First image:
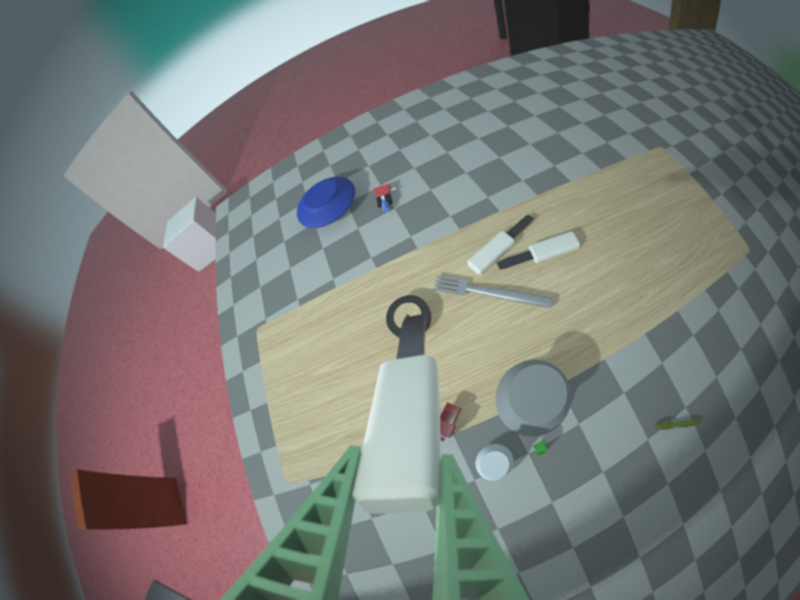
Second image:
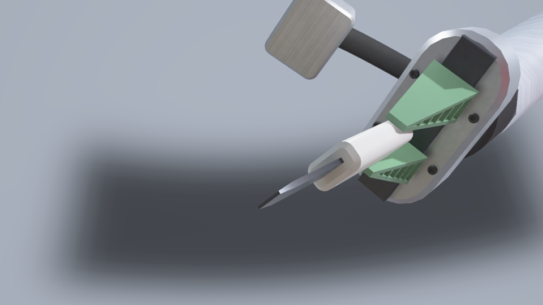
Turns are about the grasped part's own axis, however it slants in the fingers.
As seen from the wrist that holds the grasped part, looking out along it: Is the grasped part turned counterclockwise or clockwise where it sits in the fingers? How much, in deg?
Counterclockwise, 18°
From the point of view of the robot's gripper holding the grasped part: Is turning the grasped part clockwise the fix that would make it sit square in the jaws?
Yes
